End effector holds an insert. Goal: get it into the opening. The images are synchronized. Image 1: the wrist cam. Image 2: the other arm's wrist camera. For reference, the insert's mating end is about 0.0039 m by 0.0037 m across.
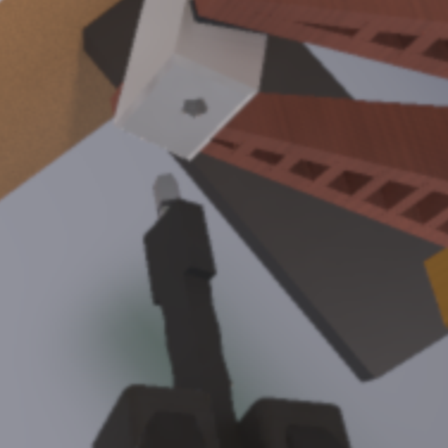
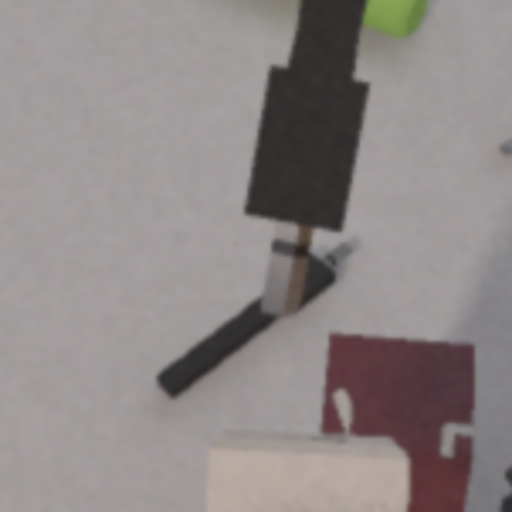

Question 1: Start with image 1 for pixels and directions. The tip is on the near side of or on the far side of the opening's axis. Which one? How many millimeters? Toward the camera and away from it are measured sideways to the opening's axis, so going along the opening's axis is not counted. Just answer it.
5 mm to the far side
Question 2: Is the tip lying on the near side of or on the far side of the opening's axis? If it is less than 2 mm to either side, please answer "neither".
far side
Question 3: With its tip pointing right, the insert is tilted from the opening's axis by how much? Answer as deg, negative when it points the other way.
-15
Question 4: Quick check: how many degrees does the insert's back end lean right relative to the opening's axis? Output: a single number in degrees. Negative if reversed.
15
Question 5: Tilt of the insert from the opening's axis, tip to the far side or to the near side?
far side
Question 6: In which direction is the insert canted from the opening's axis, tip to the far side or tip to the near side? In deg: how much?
2 deg to the far side
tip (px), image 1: [164, 180]
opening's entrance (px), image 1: [194, 107]
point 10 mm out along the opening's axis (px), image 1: [185, 150]
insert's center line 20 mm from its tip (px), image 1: [181, 271]
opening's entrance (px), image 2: [330, 439]
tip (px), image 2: [277, 312]
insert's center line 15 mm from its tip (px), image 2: [304, 162]
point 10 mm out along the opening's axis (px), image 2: [334, 336]
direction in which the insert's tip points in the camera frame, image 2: [-0.17, 0.97, 0.15]
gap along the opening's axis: 12 mm
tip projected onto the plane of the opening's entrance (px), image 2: [272, 436]
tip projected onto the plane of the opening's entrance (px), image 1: [175, 129]
